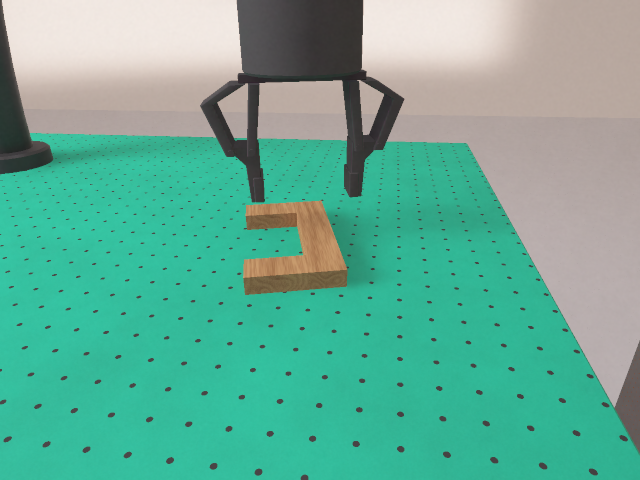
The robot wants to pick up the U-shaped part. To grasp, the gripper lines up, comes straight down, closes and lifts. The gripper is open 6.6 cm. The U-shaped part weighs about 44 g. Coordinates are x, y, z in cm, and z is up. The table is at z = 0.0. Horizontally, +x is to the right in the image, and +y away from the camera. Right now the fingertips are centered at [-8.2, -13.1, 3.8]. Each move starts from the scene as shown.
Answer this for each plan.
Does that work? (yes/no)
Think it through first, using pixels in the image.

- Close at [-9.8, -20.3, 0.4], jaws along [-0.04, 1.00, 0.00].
Open fingertips: [281, 254] and [278, 303]
Their height above the table: 0.4 cm
Way in: clear.
The fingers overlap it by 0.9 cm from their tips.
Width at the pads: 2.6 cm
Once gripped, the pads press on it head-on.
Weight: about 44 g
Center of mass: [299, 239], 5.5 cm horizontally from the middle of where it's gripped
The pads can hold that.
Answer: yes

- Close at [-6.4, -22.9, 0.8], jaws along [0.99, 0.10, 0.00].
Open fingertips: [278, 294] and [381, 287]
Their height above the table: 0.8 cm
Way in: clear.
Between the pads: nothing. They close 0.5 cm to the side of it.
Answer: no

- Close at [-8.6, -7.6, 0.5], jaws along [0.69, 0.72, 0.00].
Open fingertips: [277, 216] and [327, 197]
Their height above the table: 0.5 cm
Way in: a finger hits the U-shaped part at [285, 212].
Answer: no

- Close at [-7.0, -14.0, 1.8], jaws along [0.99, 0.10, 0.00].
Open fingertips: [278, 223] and [360, 218]
Their height above the table: 1.8 cm
Way in: clear.
Between the pads: nothing. They close 0.5 cm short of it.
Answer: no

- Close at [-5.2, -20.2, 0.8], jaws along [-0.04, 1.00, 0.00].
Open fingertips: [342, 248] and [351, 296]
Their height above the table: 0.8 cm
Way in: a finger hits the U-shaped part at [325, 239].
Answer: no
